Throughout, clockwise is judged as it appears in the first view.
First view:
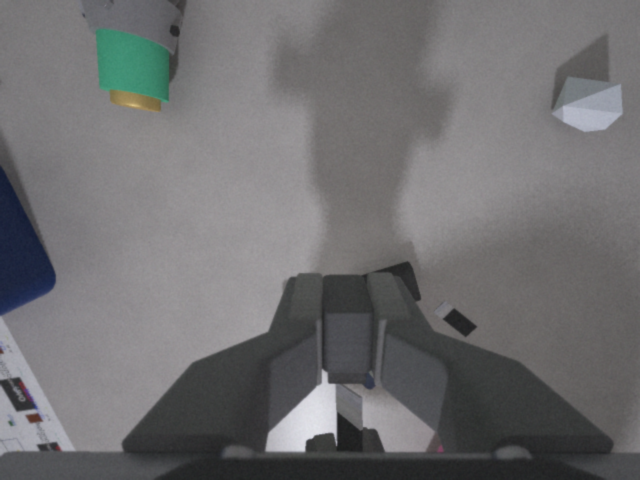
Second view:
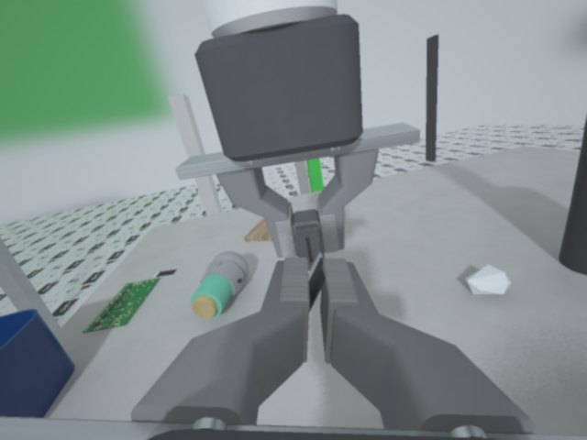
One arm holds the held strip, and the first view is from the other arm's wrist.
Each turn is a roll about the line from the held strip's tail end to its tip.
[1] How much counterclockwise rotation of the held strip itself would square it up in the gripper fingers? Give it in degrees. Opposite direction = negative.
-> -24.2
